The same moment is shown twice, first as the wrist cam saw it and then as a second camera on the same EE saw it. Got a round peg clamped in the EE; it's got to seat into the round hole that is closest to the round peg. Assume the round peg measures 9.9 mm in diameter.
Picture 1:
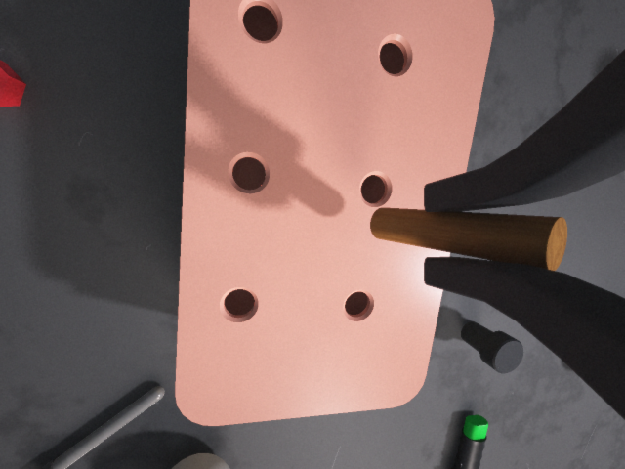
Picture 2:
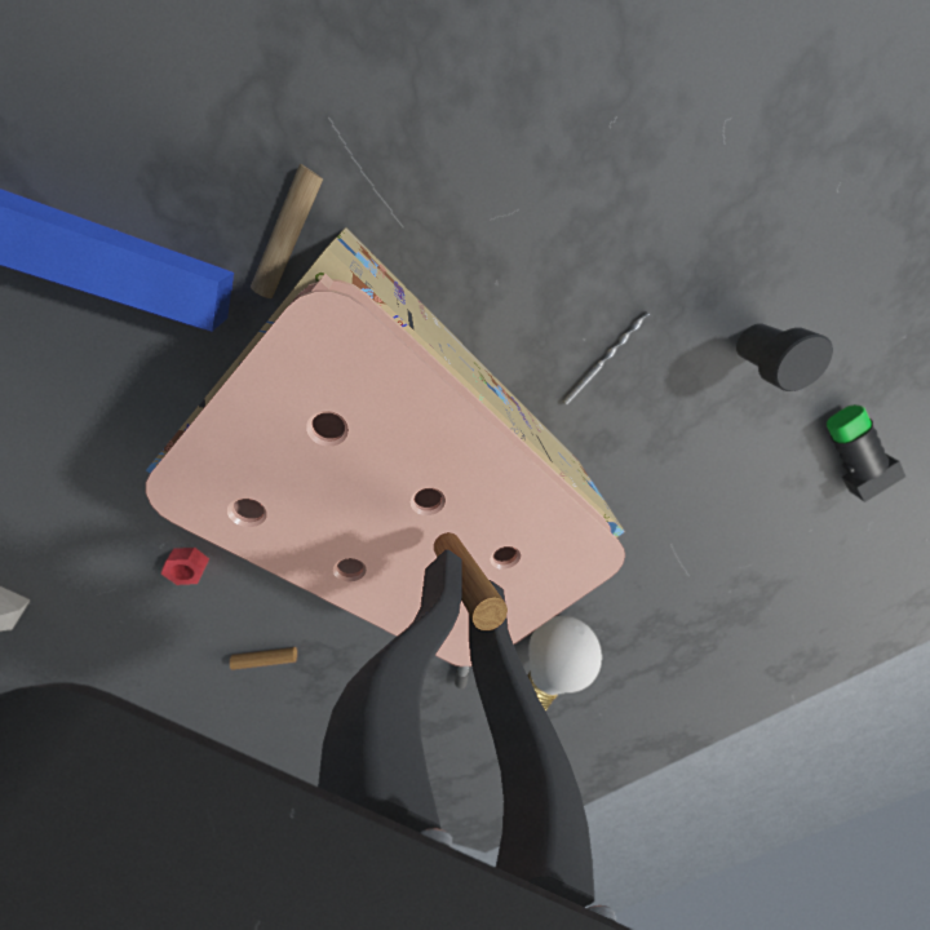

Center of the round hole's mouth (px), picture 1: (375, 189)
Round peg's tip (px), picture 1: (381, 223)
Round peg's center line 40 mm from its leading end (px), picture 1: (544, 243)
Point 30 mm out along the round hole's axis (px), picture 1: (432, 190)
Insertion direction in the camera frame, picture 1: [-0.23, -0.17, 0.96]
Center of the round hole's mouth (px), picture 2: (428, 501)
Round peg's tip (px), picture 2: (446, 545)
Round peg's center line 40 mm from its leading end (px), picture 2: (487, 610)
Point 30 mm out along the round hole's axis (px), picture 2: (434, 560)
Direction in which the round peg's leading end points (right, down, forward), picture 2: [-0.31, -0.27, 0.91]
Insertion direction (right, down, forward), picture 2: [-0.13, -0.54, 0.83]
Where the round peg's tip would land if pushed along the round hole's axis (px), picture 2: (443, 521)
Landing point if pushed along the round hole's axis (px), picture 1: (363, 218)
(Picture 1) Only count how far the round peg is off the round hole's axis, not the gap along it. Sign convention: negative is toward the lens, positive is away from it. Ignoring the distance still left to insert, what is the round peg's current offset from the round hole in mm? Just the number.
-2.7
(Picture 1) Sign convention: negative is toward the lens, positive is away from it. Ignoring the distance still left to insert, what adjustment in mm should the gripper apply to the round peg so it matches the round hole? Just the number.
2.7
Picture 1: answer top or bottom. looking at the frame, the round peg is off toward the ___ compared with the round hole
bottom
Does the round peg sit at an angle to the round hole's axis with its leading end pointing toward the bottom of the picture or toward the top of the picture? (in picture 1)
Down
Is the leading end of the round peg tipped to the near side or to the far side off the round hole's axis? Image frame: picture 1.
Near side
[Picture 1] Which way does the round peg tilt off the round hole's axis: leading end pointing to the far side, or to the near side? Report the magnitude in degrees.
Near side, 18°
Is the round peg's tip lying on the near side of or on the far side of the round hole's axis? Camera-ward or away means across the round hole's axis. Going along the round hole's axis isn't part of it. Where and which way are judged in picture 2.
Far side
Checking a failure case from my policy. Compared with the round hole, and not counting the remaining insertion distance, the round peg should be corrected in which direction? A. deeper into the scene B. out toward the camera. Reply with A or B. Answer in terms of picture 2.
B
